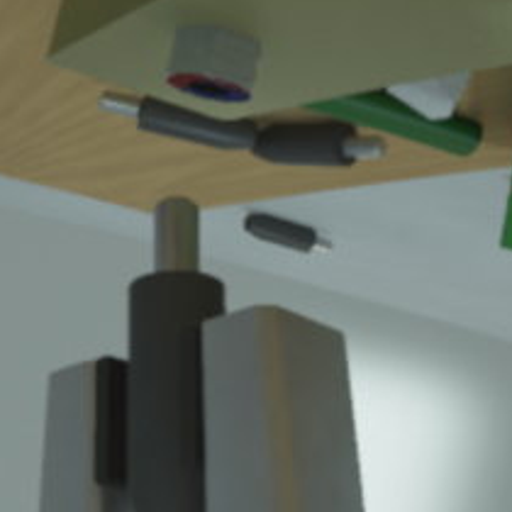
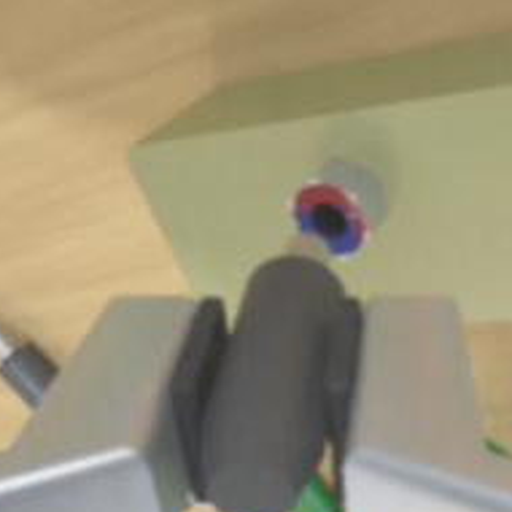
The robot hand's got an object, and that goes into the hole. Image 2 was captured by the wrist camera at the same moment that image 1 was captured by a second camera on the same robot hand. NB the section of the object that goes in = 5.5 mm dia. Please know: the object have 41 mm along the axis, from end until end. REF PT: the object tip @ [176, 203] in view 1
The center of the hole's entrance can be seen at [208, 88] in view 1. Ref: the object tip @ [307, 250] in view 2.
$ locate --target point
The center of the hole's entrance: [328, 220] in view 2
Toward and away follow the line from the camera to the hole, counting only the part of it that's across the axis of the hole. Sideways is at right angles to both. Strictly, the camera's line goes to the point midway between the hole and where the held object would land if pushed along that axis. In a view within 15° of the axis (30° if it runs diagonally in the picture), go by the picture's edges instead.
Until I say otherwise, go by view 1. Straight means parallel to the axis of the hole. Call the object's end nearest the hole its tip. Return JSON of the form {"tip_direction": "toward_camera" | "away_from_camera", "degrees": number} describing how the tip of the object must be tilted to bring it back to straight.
{"tip_direction": "toward_camera", "degrees": 18}

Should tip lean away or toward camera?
toward

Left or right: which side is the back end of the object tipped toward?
Right

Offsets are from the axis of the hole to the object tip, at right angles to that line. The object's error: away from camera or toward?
Toward the camera.

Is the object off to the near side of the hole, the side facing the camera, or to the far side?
near
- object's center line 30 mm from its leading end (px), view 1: [177, 450]
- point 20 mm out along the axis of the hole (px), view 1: [175, 234]
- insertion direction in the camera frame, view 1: [0.22, -0.97, -0.08]
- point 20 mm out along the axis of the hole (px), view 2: [255, 298]
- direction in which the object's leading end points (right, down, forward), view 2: [0.00, -0.60, 0.80]
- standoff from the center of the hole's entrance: 17.4 mm
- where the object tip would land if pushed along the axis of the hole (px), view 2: [369, 183]
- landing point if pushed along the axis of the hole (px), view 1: [207, 66]
